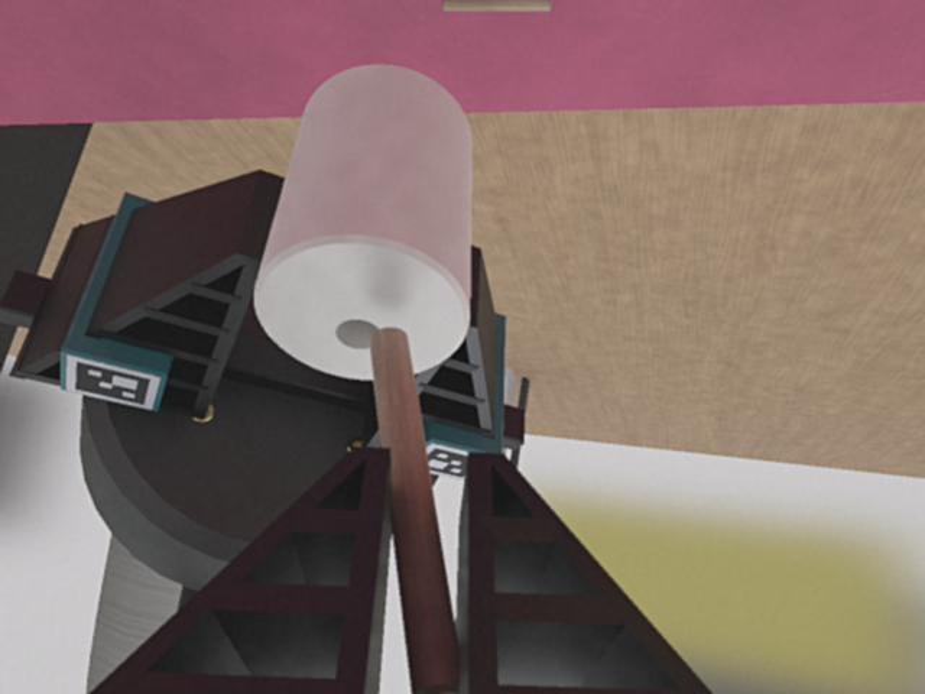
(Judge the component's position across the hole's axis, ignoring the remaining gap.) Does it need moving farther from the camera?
Yes.
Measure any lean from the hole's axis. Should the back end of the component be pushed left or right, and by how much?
Left, 11°
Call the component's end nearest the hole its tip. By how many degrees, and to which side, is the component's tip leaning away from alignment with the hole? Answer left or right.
11 degrees, left
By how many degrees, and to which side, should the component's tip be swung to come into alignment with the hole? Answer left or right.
11 degrees, right
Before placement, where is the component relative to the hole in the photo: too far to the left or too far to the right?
It's too far to the right.
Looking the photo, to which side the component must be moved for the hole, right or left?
Left
